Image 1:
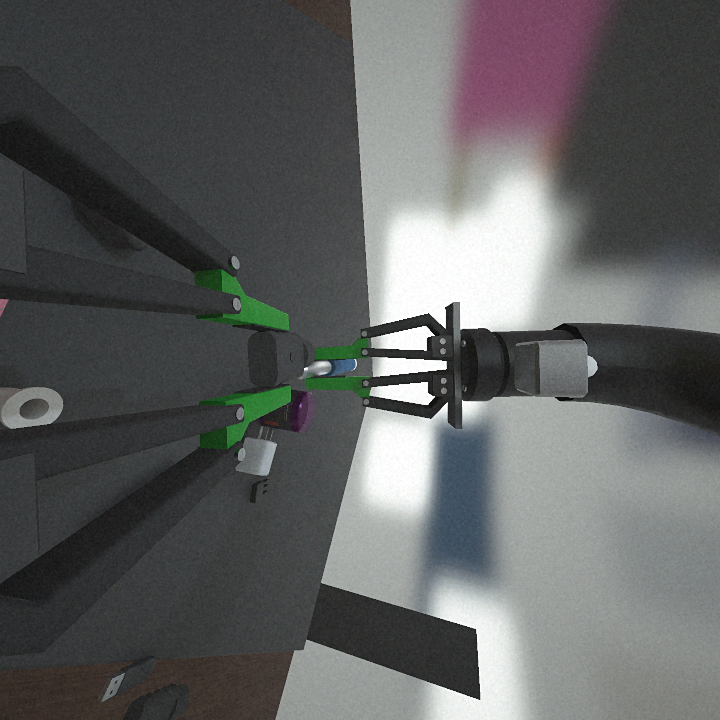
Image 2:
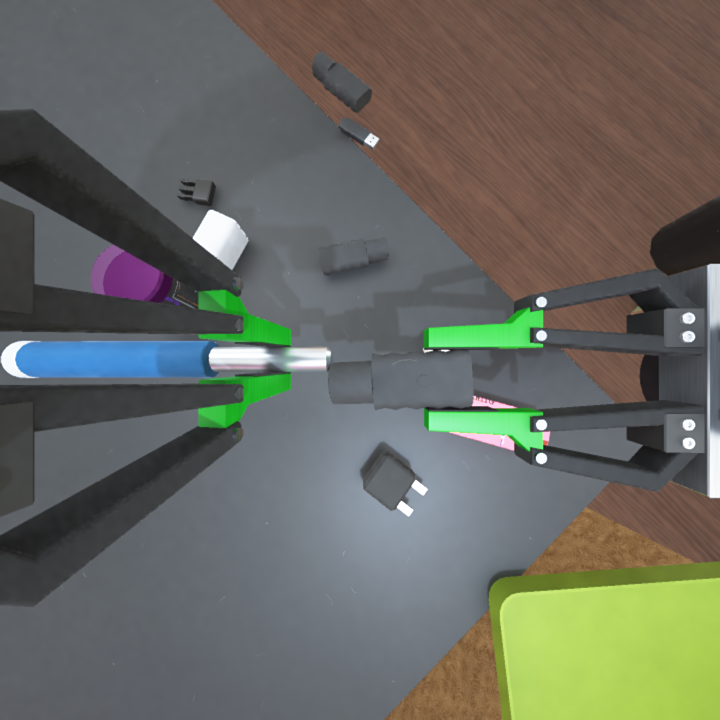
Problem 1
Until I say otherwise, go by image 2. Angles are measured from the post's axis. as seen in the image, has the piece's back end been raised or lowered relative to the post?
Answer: it's been raised.
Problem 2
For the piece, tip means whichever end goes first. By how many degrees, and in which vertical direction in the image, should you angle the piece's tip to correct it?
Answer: 3° up
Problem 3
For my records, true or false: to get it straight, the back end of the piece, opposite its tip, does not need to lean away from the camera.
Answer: False
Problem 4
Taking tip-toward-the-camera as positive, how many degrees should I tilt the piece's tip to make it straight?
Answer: 8 degrees
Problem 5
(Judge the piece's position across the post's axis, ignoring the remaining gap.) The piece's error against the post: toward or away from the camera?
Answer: Toward
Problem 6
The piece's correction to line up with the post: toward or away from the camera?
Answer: Away
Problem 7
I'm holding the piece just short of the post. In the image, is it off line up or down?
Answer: down
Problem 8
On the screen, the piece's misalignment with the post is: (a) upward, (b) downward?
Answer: (b) downward
